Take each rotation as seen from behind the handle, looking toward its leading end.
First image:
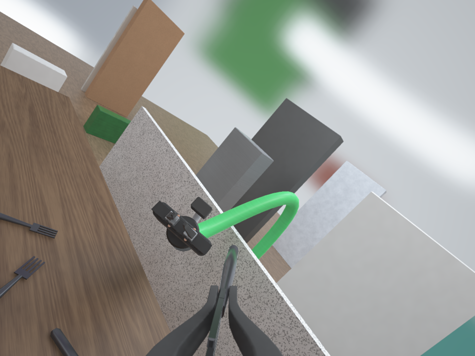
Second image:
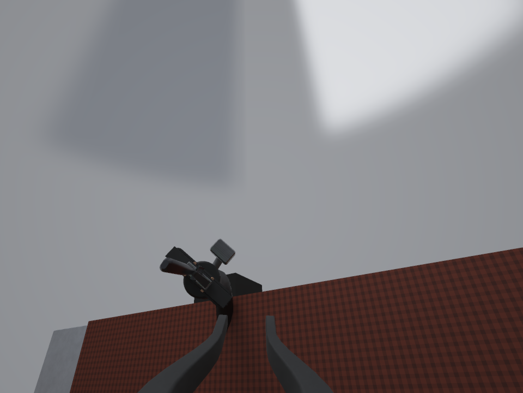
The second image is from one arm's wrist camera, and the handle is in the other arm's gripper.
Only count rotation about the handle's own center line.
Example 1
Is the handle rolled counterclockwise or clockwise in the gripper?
clockwise
